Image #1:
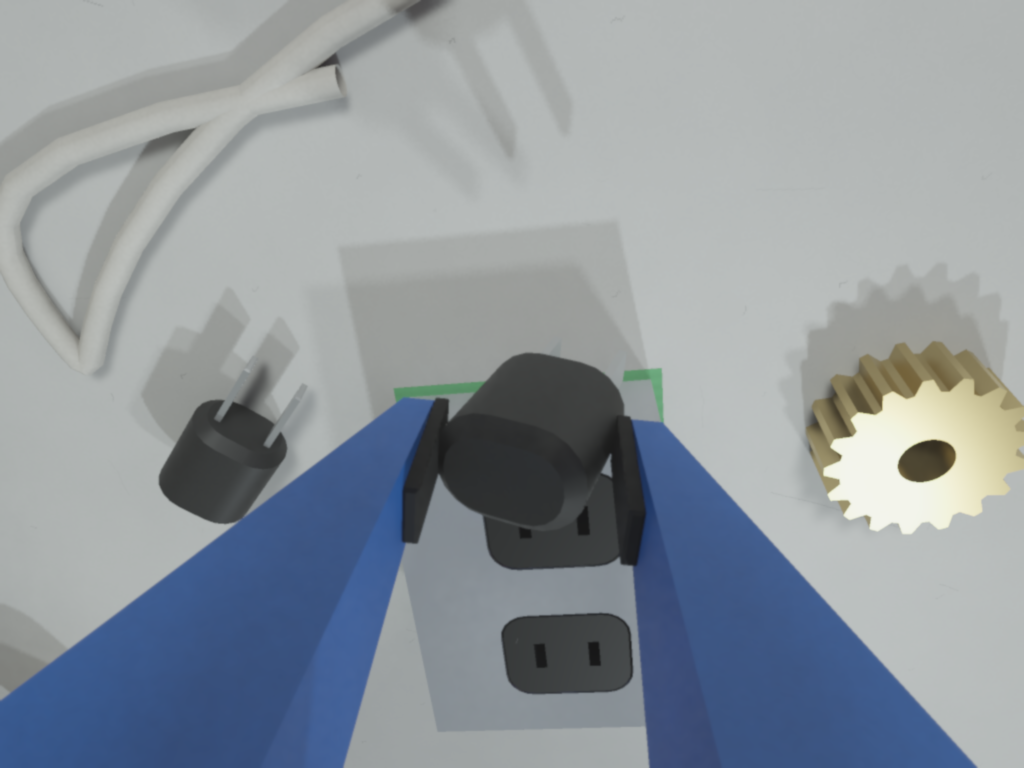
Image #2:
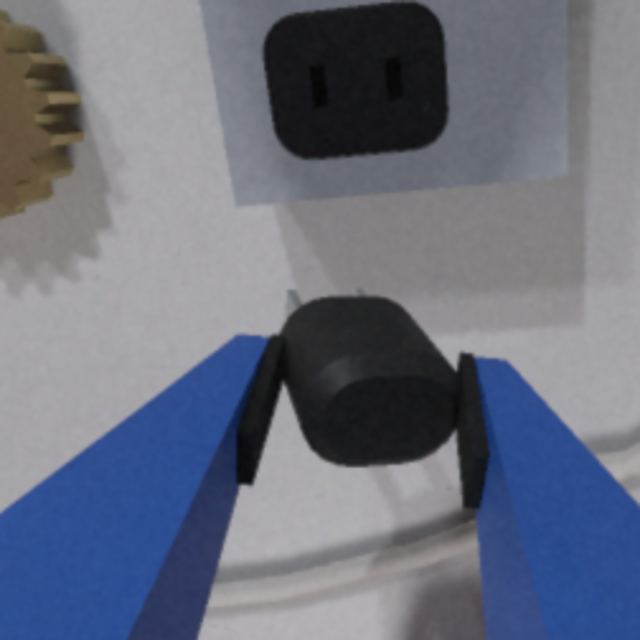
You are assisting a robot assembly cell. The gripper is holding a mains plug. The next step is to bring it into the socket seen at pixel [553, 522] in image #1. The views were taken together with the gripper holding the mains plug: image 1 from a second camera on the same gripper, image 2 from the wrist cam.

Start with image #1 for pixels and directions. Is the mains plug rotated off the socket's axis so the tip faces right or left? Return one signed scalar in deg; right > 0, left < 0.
+17
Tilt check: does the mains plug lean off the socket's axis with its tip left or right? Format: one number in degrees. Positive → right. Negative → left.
+17
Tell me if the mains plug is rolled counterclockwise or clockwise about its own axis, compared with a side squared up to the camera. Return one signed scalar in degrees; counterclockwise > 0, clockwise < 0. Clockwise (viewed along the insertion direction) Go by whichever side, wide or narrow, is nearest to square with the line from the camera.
+25
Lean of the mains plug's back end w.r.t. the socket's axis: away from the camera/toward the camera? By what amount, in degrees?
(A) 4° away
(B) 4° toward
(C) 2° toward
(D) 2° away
D
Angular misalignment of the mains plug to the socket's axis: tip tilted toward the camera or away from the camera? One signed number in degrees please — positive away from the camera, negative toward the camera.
-2
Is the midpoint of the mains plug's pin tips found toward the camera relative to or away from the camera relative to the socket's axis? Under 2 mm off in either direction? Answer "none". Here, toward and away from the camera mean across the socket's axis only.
toward
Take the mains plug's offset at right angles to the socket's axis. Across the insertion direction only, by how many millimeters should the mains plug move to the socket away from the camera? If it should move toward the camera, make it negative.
+39.4 mm
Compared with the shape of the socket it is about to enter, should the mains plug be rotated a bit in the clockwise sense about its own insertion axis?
No
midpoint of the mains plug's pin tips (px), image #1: (589, 357)
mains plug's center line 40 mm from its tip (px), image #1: (515, 464)
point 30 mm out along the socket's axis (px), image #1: (550, 618)
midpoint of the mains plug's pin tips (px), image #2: (323, 304)
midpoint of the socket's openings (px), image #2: (356, 84)
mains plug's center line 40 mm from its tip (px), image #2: (379, 401)
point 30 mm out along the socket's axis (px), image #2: (343, 116)
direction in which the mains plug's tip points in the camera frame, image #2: [-0.23, -0.37, 0.90]
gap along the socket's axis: 2.3 mm
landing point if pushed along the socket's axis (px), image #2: (324, 299)
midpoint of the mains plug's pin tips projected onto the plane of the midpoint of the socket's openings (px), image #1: (588, 353)
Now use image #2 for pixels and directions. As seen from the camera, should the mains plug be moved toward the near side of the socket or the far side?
near
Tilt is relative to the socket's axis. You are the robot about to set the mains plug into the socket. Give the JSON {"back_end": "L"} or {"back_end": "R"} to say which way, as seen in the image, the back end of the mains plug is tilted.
{"back_end": "R"}
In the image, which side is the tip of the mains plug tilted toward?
Left
